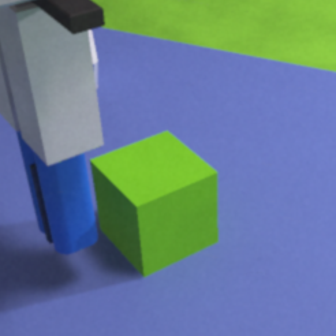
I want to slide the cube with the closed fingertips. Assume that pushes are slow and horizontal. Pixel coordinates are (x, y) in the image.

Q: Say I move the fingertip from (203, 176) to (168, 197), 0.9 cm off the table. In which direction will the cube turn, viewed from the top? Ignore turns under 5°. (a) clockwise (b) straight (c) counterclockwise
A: c
